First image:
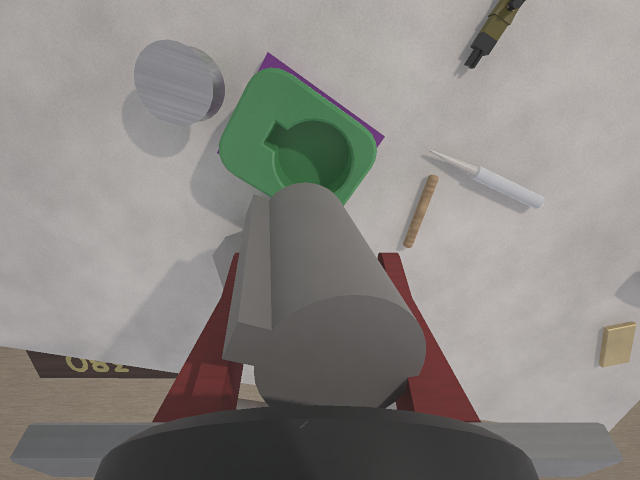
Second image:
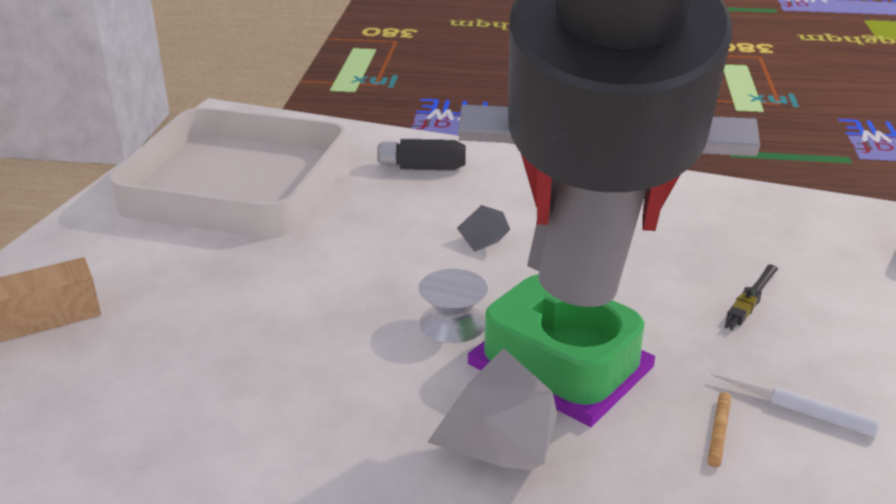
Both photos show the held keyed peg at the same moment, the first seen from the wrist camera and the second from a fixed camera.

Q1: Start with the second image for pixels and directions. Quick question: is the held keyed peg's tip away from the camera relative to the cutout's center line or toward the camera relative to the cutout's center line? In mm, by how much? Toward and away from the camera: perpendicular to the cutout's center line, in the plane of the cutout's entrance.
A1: 17 mm toward

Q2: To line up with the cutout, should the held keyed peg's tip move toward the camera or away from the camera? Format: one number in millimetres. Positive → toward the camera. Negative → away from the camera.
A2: -17

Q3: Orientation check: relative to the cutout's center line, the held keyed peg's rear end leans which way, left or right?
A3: Right

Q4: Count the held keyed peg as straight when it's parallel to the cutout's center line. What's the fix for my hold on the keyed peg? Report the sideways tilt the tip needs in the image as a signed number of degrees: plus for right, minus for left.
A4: 8°

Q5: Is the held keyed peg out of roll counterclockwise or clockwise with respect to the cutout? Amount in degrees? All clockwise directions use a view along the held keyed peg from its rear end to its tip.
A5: 8° counterclockwise

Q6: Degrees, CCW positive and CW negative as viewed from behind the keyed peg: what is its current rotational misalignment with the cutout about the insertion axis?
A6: 8°
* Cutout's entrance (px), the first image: (313, 162)
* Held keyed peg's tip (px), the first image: (304, 224)
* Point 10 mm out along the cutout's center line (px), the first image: (312, 167)
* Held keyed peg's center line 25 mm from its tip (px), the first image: (312, 255)
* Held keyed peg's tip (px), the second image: (577, 282)
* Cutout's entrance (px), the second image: (580, 321)
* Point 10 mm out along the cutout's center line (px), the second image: (581, 302)
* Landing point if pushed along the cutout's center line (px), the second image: (572, 344)
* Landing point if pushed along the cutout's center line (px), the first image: (306, 198)
